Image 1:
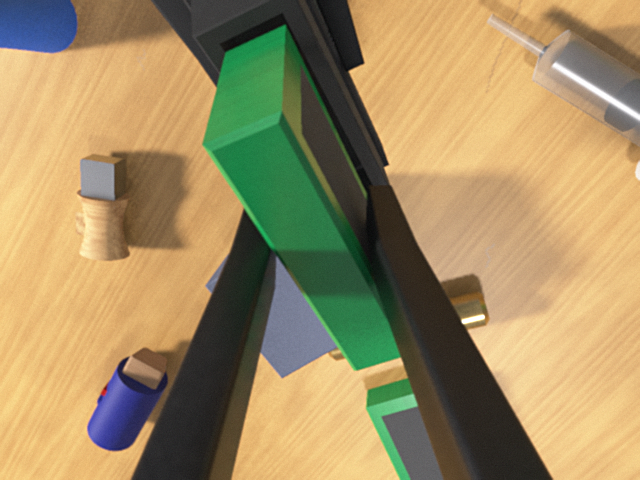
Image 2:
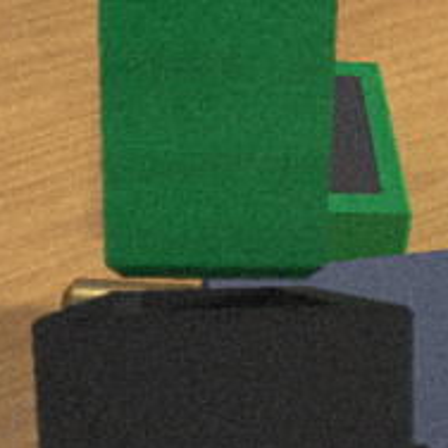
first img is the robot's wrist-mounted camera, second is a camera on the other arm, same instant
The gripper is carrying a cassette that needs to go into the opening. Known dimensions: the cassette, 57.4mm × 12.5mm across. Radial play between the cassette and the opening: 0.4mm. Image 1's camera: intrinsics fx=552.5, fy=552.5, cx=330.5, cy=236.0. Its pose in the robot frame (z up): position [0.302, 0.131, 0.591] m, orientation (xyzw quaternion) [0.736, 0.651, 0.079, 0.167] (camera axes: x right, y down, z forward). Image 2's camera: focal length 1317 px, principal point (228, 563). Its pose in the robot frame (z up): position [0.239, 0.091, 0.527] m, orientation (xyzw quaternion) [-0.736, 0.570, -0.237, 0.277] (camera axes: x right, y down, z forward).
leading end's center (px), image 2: (208, 186)

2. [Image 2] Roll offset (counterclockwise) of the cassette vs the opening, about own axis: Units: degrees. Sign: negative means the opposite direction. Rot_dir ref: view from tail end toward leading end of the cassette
-0.2
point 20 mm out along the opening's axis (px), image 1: (327, 197)

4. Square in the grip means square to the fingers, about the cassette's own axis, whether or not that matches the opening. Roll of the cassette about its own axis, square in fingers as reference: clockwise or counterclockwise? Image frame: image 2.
counterclockwise

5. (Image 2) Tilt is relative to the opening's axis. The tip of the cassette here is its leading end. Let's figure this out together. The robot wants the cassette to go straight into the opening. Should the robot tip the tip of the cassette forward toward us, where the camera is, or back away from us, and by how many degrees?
Forward toward us, 13.7 degrees.

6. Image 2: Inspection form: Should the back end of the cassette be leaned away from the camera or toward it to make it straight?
The back end should be leaned 13.7° away from the camera.
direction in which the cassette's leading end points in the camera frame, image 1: [-0.05, -0.63, 0.77]
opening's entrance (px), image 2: (212, 296)
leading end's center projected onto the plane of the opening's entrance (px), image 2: (212, 296)

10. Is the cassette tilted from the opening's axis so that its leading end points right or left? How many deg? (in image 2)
left, 2.4°
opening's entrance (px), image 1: (312, 133)
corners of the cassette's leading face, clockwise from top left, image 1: (233, 53), (283, 30), (383, 237), (344, 251)
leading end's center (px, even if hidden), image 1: (318, 157)
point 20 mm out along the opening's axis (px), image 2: (203, 21)
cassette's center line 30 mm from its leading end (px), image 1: (323, 246)
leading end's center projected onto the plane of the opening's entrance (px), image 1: (312, 132)

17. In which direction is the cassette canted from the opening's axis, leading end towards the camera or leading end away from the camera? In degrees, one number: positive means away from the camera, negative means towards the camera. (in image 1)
+12.9

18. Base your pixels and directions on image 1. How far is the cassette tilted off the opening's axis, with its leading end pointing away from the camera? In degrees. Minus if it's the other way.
+12.9
